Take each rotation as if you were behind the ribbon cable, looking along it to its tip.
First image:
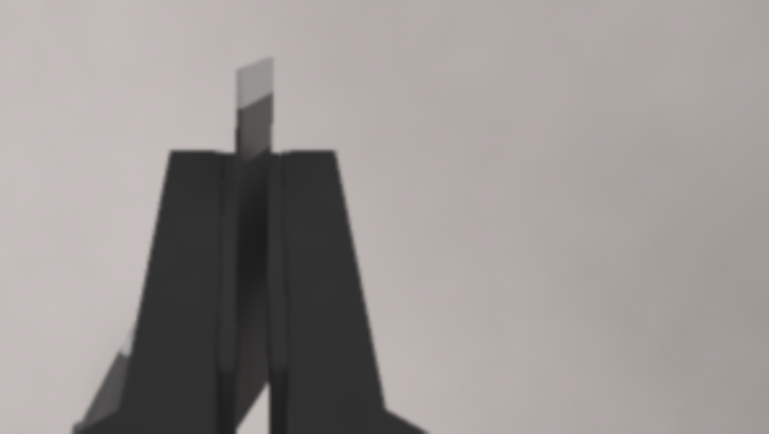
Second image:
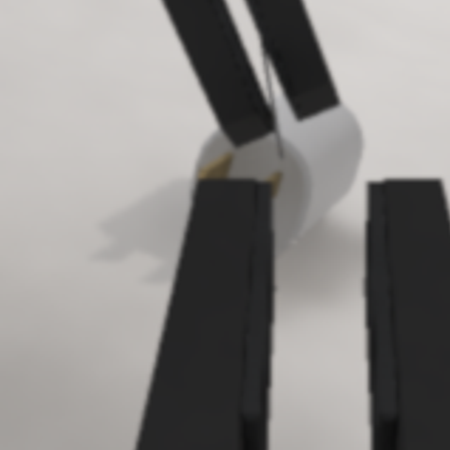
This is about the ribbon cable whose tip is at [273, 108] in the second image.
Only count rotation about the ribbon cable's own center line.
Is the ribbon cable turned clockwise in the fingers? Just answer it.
No
